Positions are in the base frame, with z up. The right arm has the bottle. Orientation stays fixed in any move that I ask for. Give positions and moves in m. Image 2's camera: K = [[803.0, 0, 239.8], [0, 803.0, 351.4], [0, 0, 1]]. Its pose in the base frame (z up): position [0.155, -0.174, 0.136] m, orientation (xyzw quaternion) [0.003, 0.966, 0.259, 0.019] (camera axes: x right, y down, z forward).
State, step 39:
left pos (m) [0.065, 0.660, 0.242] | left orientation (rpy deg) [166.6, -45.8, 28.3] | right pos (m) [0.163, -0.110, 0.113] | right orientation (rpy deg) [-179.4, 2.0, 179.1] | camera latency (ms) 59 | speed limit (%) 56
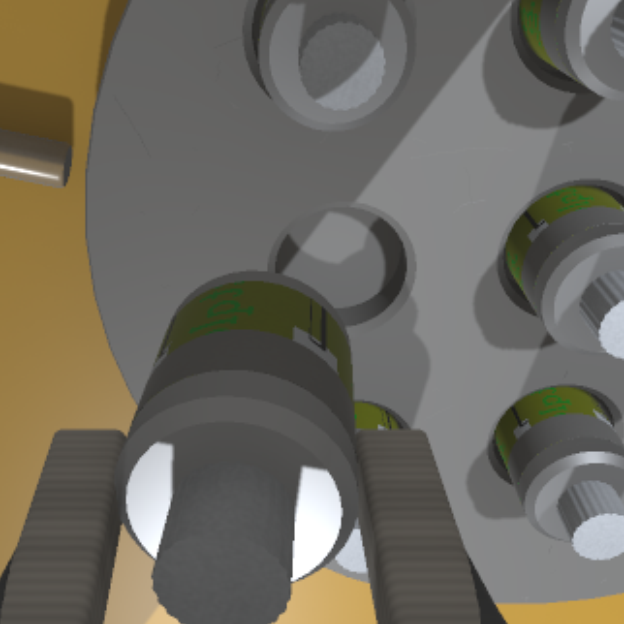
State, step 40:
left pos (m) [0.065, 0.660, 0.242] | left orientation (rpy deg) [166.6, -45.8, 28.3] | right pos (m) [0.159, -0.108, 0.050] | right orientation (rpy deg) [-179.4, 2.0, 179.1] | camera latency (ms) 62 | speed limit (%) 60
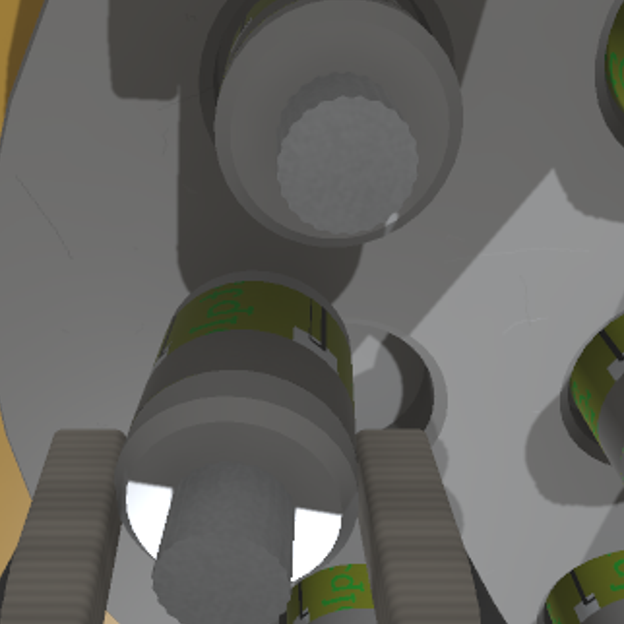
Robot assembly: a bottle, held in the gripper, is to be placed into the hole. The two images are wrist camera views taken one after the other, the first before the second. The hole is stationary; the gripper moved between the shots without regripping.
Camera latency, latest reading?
62 ms
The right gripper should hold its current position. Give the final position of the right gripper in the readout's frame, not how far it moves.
[0.159, -0.108, 0.050]
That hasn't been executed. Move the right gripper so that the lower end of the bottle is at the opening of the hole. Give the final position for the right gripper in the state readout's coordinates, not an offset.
[0.144, -0.090, 0.041]
